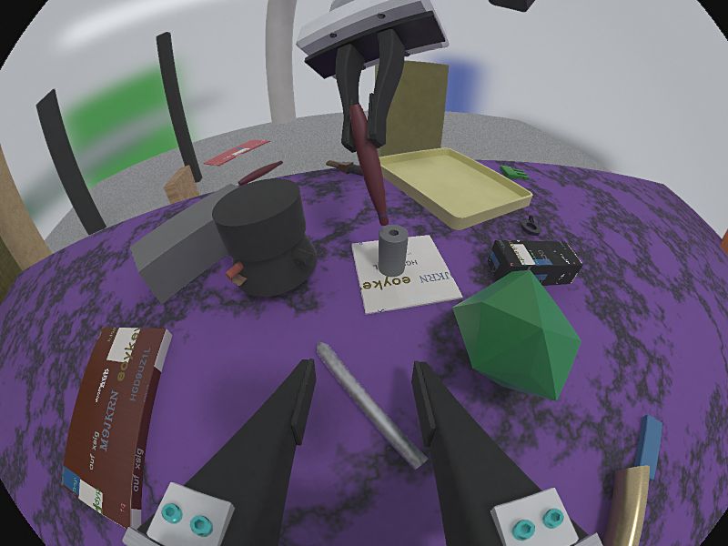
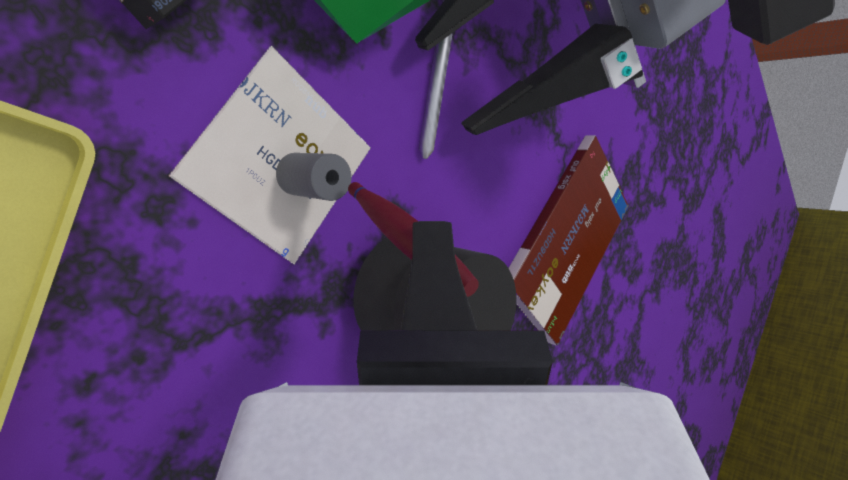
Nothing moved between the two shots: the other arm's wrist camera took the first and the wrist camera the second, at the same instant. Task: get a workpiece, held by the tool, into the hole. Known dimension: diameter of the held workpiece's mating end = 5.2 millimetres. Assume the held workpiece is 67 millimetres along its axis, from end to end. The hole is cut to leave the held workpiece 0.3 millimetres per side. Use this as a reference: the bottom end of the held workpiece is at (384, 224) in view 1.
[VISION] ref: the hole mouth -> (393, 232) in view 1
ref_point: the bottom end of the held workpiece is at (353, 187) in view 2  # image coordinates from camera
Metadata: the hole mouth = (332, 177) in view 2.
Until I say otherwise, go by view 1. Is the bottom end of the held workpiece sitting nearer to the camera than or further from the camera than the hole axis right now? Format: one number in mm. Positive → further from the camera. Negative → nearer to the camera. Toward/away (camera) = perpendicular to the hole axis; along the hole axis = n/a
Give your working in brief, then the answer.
View 1: tip at (384, 224), hole at (393, 232)
View 2: tip at (353, 187), hole at (332, 177)
Let g be the gap along the axis, d the offset away from view 1's camera, and s the offset to the right in view 1
s ≈ -5.4 mm
In view 1 it looks 4.3 mm out along the axis: 0.81 g + 0.59 d + 0.01 s = 4.3
In view 2 it looks 7.7 mm out along the axis: 0.53 g - 0.63 d - 0.57 s = 7.7
Solving: g = 6.6 mm, d = -1.7 mm
Answer: -1.7
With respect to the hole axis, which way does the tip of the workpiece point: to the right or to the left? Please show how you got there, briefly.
Tip at (384, 224)
50 mm back along its center line: (363, 136)
If it were straight, that would be at (387, 137)
The difference has a component of 26.1 px to the left
At about 2.06 px/mm, that's 26.1 / 2.06 = 12.7 mm
Its back end leans asin(12.7 / 50) = 15° that way, so its tip points to the right
Answer: right
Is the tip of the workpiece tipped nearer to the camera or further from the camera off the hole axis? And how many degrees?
nearer, 15°
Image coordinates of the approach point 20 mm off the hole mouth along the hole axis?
(395, 202)
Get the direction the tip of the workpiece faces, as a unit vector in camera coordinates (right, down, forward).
[0.23, 0.85, 0.48]
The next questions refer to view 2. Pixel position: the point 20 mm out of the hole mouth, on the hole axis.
(363, 180)
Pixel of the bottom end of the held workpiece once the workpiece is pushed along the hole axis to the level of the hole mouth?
(342, 186)
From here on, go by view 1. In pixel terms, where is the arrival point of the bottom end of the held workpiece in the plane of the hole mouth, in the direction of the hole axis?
(384, 233)
